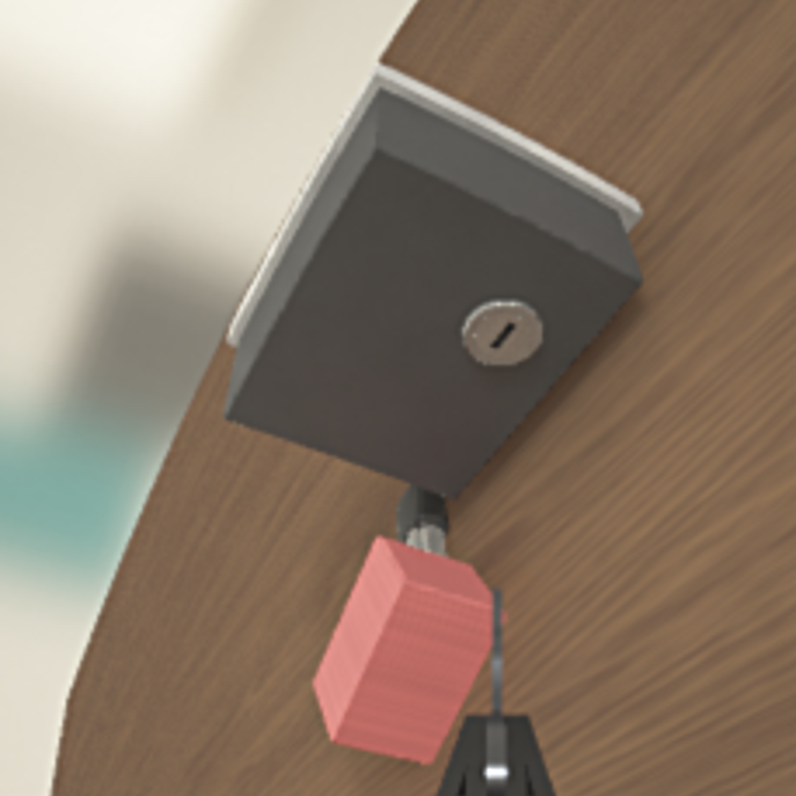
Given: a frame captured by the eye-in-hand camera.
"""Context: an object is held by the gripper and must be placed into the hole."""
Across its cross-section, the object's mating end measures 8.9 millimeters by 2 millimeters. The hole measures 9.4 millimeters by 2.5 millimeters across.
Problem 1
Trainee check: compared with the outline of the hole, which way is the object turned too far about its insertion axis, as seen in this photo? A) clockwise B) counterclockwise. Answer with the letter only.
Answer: B

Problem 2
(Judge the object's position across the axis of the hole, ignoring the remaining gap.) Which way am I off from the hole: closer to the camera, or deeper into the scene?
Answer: Deeper into the scene.

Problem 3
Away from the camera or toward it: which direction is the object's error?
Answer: Away from the camera.

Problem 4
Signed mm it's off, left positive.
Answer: 8.2 mm

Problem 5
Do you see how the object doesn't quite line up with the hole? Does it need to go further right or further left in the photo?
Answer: It needs to go further right.

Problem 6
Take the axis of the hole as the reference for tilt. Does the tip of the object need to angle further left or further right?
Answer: Further left

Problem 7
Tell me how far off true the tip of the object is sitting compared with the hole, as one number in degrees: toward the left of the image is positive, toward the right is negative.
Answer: -4°

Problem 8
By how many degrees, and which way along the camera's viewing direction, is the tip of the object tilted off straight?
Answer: 6° away from the camera

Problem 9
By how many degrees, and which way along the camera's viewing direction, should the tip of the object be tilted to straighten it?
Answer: 6° toward the camera
